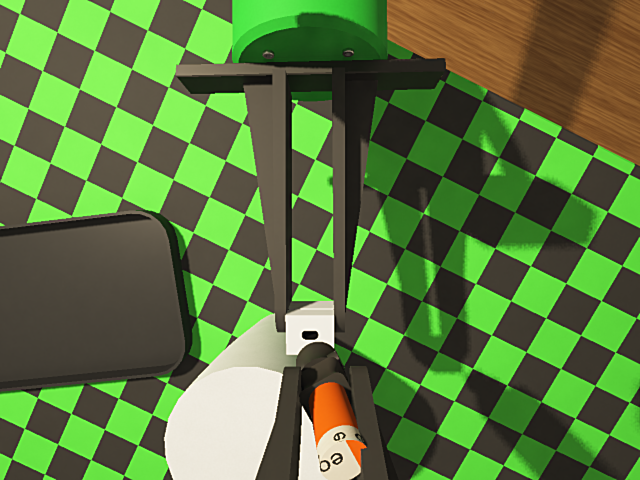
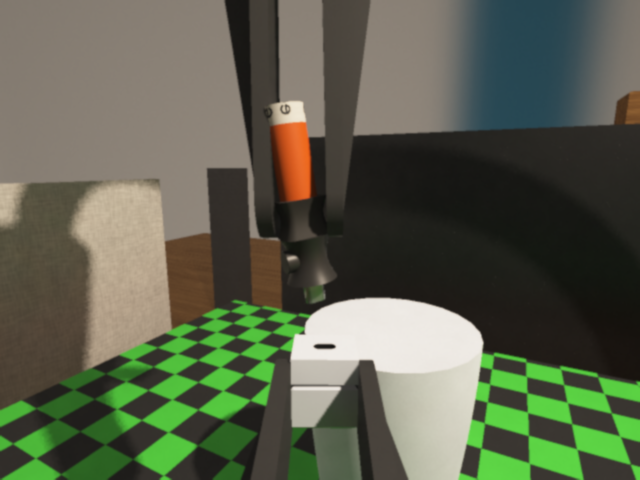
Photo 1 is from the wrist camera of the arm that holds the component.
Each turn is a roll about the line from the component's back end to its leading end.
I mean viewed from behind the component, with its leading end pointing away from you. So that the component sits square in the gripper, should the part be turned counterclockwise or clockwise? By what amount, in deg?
clockwise, 26.6 degrees
